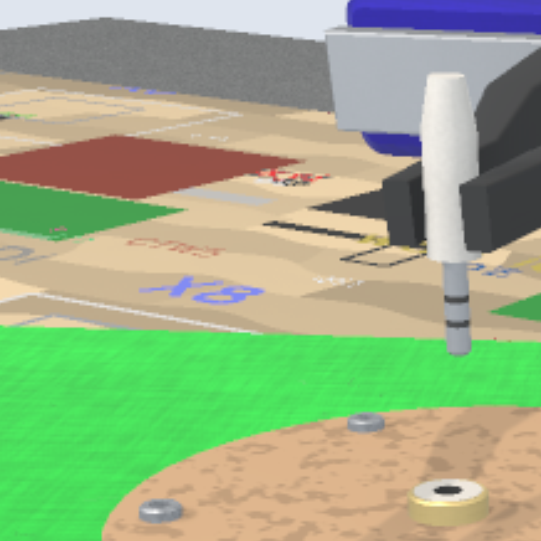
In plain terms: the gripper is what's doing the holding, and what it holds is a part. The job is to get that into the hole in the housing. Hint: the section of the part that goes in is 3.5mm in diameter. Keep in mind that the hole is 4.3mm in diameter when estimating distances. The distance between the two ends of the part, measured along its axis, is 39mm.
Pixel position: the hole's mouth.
(448, 490)

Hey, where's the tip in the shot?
(459, 353)

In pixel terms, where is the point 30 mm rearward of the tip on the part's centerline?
(449, 140)

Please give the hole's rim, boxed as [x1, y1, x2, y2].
[433, 485, 462, 495]

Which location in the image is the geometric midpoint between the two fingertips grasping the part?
(437, 216)

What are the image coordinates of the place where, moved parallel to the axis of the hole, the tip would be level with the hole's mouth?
(465, 490)

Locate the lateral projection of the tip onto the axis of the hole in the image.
(441, 353)

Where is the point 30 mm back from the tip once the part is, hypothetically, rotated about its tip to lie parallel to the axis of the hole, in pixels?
(449, 140)

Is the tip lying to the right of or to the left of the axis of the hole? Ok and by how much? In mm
right, 3 mm

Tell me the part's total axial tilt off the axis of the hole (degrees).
0°
